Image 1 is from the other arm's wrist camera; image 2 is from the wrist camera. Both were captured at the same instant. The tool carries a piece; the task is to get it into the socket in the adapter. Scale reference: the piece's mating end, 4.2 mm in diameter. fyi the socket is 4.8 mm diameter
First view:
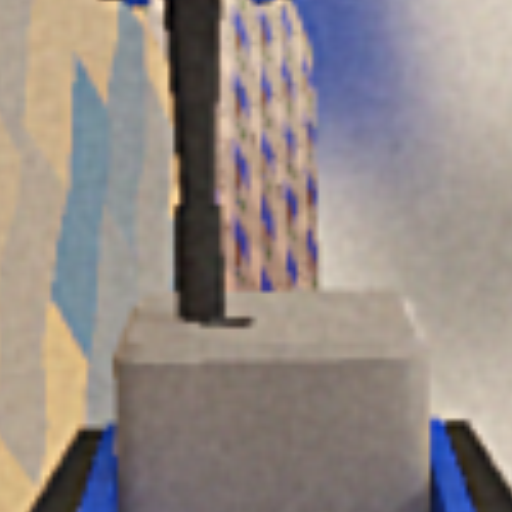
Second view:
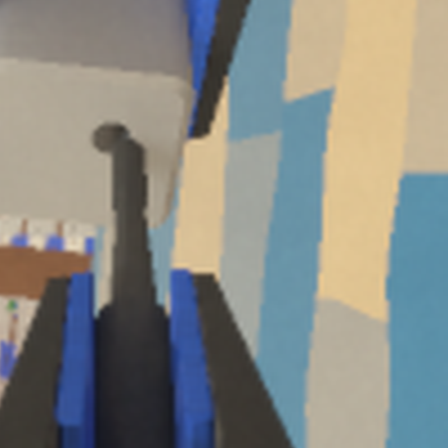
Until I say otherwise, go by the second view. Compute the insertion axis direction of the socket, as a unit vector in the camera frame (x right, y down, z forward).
[-0.02, -0.59, 0.81]
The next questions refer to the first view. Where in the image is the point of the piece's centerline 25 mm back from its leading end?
x=193, y=20
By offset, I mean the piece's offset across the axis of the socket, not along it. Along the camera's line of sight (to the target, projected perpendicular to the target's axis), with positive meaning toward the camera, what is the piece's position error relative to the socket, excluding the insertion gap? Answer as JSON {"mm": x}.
{"mm": -2}
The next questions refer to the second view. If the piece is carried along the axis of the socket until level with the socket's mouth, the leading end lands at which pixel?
x=128, y=151
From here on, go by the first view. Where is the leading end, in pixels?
x=200, y=317
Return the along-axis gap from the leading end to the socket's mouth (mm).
0 mm
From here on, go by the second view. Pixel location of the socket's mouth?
x=111, y=138
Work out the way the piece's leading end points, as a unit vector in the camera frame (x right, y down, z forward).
[-0.02, -0.59, 0.81]
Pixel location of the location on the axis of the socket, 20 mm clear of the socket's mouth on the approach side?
x=112, y=253
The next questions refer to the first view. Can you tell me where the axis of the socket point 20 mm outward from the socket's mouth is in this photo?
x=221, y=83
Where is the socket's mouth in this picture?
x=227, y=322
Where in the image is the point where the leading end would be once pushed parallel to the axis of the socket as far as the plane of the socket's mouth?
x=200, y=318
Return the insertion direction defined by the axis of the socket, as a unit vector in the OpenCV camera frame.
[0.02, 0.99, 0.14]
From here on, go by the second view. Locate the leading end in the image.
x=128, y=152
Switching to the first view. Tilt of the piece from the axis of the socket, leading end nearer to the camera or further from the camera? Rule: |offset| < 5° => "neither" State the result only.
neither
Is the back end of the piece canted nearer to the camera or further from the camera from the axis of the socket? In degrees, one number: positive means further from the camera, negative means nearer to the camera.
0
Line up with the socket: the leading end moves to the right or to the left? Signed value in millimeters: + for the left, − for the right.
-2
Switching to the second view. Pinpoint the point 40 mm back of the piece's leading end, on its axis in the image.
x=134, y=411
